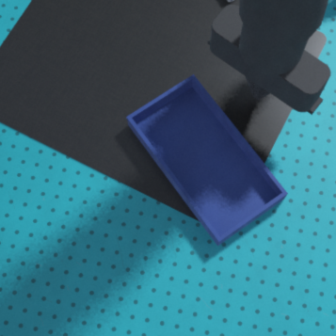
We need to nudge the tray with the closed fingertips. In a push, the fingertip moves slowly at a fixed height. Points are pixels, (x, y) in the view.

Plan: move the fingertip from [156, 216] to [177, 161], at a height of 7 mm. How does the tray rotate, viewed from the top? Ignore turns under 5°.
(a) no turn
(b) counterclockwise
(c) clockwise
c
